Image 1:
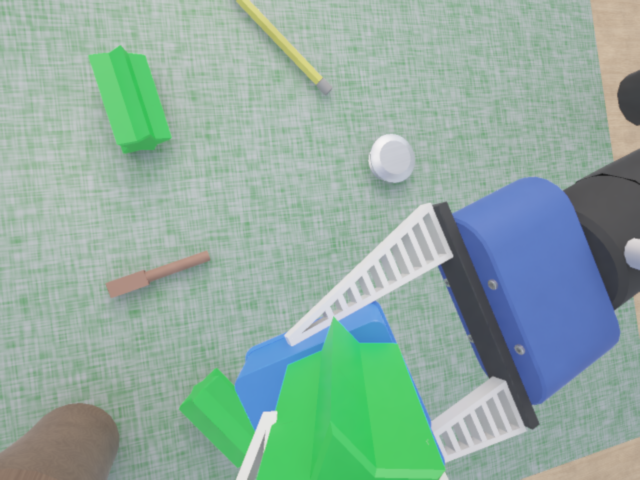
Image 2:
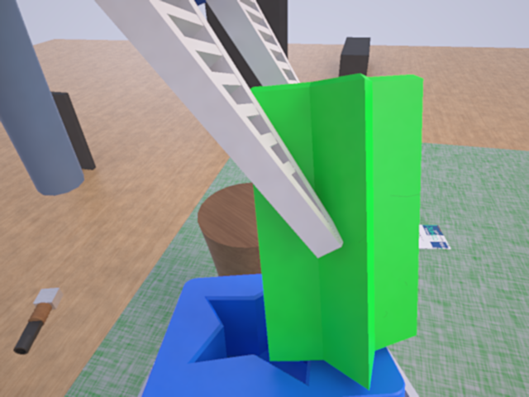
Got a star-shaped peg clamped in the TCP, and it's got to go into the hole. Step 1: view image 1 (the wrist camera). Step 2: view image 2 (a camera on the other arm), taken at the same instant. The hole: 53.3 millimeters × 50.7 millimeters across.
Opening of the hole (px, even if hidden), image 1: (340, 424)
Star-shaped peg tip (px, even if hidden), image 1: (345, 369)
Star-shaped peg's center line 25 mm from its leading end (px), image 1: (347, 403)
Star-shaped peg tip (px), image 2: (336, 336)
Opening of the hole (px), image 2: (268, 320)
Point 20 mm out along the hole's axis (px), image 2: (265, 266)
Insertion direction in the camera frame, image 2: [0.06, 0.96, 0.28]
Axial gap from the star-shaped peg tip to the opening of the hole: 1.1 mm
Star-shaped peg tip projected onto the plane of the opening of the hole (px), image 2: (336, 338)
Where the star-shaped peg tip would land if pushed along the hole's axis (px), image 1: (345, 368)
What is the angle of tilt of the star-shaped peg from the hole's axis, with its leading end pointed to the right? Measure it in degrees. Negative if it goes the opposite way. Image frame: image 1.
1.2
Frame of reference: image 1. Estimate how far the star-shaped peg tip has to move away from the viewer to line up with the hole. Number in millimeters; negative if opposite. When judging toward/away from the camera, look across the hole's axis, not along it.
23.1
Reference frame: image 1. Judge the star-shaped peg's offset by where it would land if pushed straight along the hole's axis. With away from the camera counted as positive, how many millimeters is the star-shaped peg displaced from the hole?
-23.1 mm
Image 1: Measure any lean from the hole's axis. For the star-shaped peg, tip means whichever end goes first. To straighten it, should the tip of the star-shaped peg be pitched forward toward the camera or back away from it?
The tip should be pitched back away from the camera.
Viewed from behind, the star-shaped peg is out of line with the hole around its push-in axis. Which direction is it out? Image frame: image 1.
Clockwise
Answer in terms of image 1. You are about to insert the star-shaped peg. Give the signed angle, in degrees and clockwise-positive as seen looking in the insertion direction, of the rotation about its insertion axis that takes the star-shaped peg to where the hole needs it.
-11.4°
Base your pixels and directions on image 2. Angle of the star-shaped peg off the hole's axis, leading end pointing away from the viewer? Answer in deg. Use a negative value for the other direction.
-1.7
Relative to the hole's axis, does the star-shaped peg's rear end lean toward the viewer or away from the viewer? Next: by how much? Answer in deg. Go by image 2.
1.7° away
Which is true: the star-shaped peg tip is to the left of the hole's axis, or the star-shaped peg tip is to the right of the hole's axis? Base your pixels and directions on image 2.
Right
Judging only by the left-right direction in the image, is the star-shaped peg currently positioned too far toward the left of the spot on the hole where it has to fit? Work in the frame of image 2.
No
